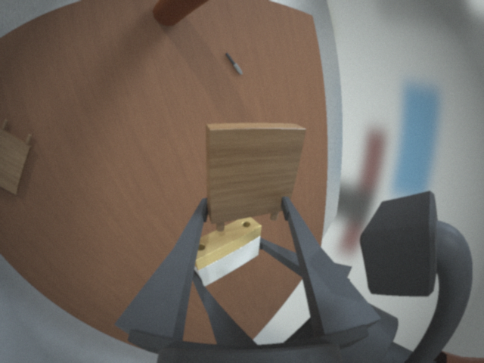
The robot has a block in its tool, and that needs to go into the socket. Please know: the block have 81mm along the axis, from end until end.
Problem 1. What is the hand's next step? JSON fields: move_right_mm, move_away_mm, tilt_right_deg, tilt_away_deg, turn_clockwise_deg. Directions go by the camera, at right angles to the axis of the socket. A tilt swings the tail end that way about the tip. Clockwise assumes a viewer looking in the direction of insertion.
{"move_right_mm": -19.8, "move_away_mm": -1.6, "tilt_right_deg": -3, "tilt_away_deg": 0, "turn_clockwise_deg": -19}
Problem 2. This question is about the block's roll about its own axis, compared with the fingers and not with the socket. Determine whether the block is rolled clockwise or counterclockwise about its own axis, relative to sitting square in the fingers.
counterclockwise
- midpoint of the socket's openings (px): [224, 235]
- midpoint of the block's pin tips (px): [248, 224]
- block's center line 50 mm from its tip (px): [254, 170]
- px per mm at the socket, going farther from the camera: 0.8
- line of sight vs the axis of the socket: 44°
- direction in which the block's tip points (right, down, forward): [-0.07, 0.86, 0.50]
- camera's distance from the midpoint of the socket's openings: 16.6 cm
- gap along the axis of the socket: 11.6 mm
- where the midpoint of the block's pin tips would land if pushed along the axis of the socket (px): [247, 233]
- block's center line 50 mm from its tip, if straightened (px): [250, 169]
